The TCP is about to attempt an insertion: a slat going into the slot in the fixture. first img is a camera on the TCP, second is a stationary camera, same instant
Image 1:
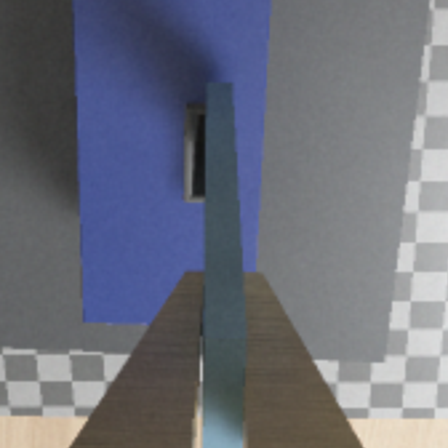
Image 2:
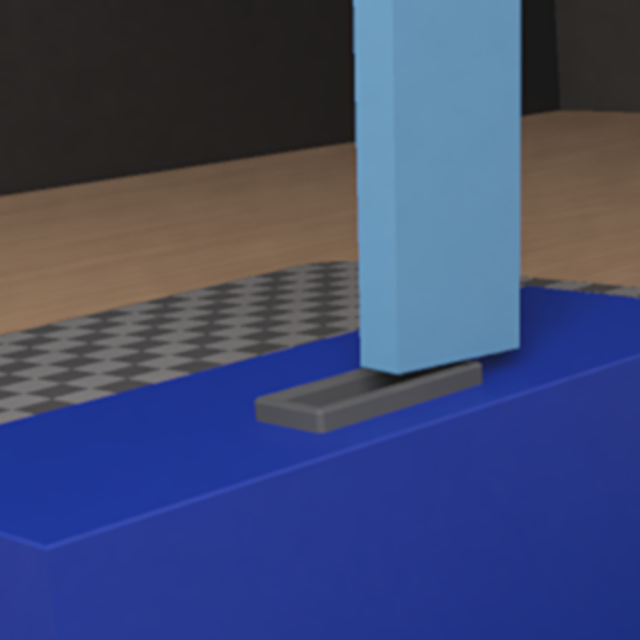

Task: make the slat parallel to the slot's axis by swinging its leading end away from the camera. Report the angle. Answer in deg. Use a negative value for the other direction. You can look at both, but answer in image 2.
+1
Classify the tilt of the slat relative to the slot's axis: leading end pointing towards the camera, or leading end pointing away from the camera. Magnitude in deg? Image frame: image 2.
Towards, 1°
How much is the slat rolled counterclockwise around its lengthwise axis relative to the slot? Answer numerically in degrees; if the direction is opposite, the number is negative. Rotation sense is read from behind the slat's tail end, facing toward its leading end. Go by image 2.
0
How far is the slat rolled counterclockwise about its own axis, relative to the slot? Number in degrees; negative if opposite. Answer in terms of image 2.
0
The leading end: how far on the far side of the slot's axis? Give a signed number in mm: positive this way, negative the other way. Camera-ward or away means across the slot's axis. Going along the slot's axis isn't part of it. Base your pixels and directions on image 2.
+4.9
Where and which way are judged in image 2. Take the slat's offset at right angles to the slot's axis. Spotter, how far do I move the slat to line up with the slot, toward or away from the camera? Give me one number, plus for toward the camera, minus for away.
+4.9 mm
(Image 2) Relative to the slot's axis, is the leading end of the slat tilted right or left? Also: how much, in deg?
Left, 4°
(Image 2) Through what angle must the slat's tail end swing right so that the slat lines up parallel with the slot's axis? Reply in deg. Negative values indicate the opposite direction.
-4
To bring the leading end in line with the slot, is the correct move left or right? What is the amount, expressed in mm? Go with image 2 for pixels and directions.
Left, 8.6 mm
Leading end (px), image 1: (218, 123)
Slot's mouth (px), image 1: (208, 157)
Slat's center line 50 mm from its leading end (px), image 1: (220, 236)
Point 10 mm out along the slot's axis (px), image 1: (206, 178)
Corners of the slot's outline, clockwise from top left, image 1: (193, 115), (225, 116), (222, 197), (191, 196)
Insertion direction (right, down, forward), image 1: [0.02, -0.39, 0.92]
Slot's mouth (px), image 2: (370, 379)
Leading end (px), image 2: (442, 358)
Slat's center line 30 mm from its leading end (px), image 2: (440, 103)
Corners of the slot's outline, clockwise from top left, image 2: (276, 396), (416, 356), (460, 363), (320, 405)
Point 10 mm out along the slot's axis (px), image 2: (363, 295)
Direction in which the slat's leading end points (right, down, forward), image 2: [0.00, 0.97, 0.23]
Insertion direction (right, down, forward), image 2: [0.06, 0.97, 0.25]
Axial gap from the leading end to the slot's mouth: 0.8 mm
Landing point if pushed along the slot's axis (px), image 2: (442, 364)
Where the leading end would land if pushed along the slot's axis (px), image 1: (218, 121)
